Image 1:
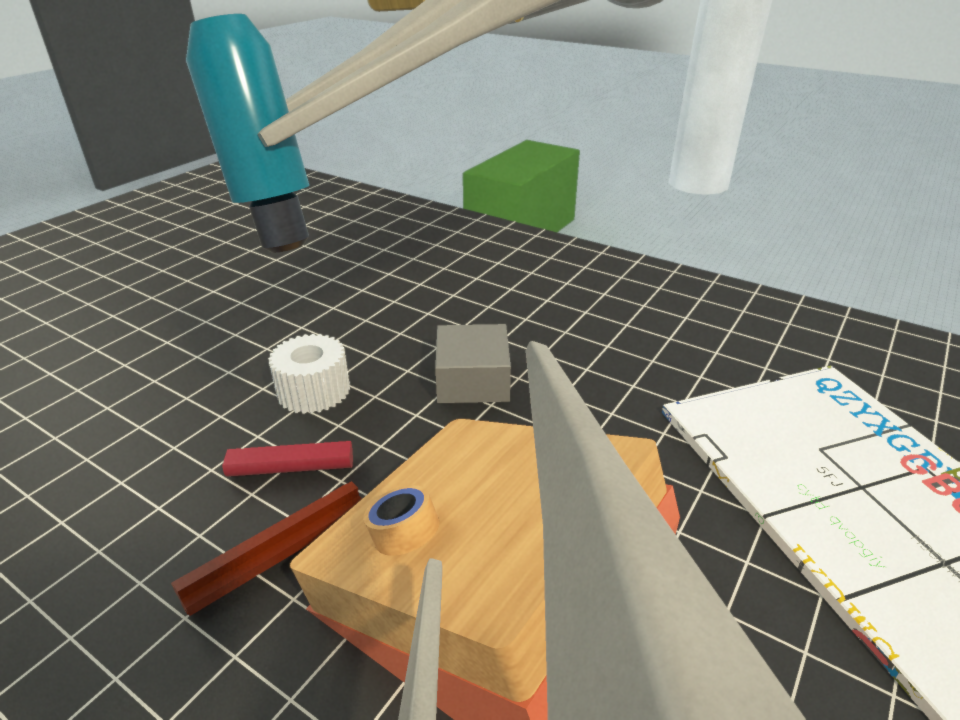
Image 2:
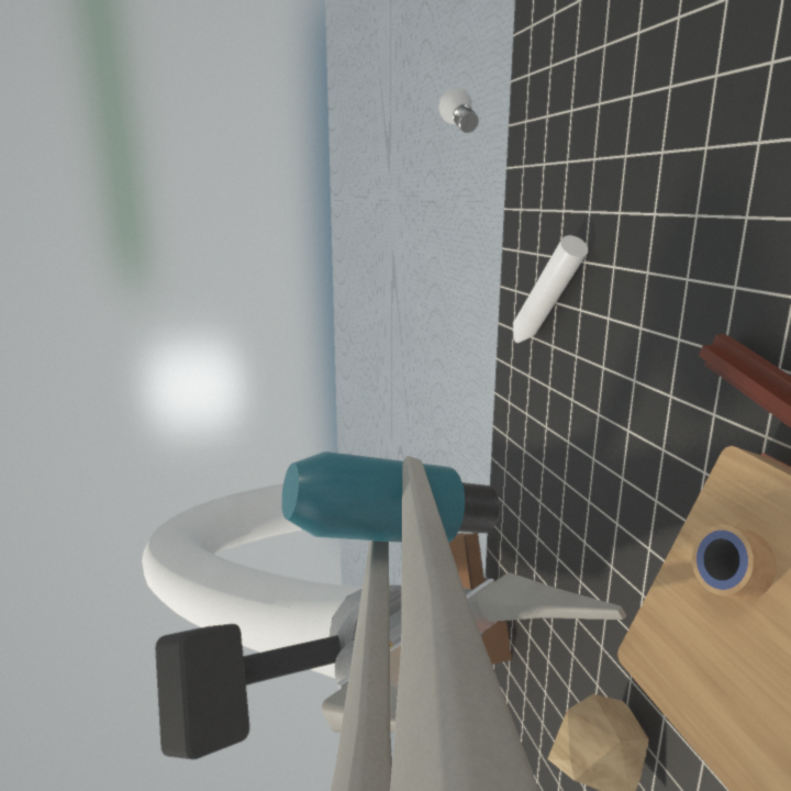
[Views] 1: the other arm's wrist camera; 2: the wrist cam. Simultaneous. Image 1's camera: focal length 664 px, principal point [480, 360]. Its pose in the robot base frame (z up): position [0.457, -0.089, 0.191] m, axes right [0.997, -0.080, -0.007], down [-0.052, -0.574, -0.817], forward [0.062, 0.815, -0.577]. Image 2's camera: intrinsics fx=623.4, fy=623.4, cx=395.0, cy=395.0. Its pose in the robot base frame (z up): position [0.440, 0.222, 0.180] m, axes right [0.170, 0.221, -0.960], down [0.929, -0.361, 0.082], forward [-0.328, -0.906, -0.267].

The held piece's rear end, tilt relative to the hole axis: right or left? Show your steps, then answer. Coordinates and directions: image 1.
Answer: Leading end at [287, 247]
50 mm back along its center line: [223, 36]
If it were straight, that would be at [200, 43]
The difference has a component of 24.0 px right
At about 4.45 px/mm, that's 24.0 / 4.45 = 5.4 mm
Its rear end leans asin(5.4 / 50) = 6° that way, so its leading end points left
Final answer: right
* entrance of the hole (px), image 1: [396, 506]
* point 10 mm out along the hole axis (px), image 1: [384, 479]
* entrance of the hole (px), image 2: [721, 559]
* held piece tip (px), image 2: [491, 509]
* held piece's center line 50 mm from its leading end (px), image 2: [305, 492]
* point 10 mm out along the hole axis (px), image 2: [697, 554]
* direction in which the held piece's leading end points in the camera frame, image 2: [0.90, 0.15, 0.41]
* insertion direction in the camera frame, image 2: [0.89, 0.26, 0.37]
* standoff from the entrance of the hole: 83.7 mm
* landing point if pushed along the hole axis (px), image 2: [719, 561]
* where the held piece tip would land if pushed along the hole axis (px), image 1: [397, 507]
